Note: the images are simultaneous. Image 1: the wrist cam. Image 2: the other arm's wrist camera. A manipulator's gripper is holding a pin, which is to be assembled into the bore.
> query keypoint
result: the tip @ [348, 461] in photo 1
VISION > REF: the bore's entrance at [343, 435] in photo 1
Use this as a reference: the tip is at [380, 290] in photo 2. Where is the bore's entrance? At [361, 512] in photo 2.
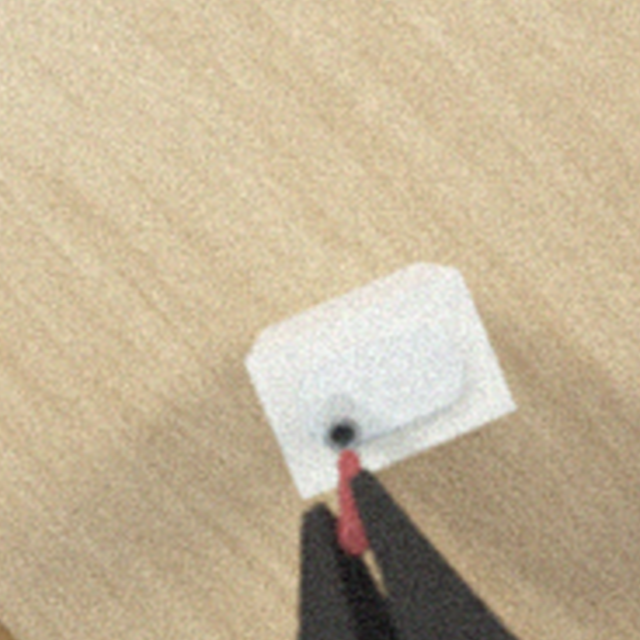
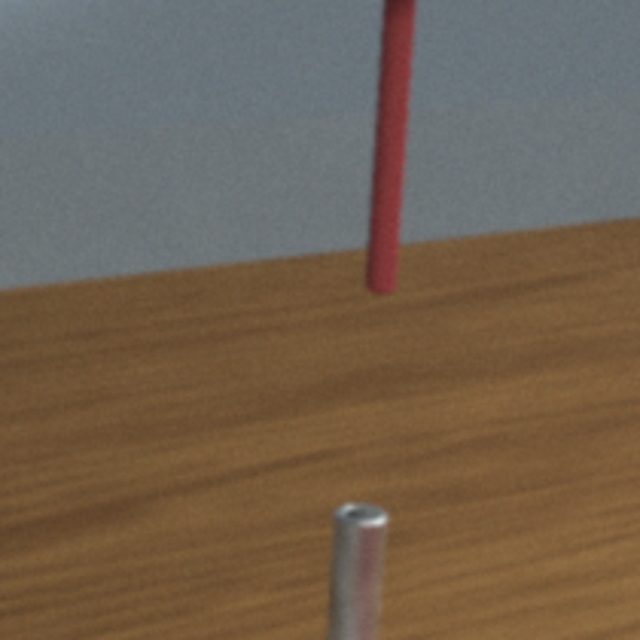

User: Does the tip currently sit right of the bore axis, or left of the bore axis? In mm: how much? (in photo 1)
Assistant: Right, 0.3 mm

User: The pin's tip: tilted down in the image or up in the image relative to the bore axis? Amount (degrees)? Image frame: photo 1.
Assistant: Up, 0.1°

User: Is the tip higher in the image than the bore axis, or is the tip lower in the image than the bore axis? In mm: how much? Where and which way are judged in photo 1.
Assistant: Higher, 0.6 mm
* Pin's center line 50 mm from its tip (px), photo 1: [355, 523]
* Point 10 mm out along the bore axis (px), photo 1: [344, 442]
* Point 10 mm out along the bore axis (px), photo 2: [365, 451]
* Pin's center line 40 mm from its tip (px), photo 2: [399, 9]
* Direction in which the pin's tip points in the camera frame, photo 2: [-0.06, 0.91, 0.41]
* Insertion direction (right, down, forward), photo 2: [-0.07, 0.91, 0.42]
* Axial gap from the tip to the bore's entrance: 35.3 mm
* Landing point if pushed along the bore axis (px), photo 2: [364, 514]
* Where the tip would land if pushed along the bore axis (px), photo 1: [344, 432]

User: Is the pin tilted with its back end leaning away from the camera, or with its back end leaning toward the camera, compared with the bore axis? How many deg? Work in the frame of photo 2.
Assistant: Away, 0.2°

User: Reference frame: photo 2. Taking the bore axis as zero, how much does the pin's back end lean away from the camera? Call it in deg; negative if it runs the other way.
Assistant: 0.2
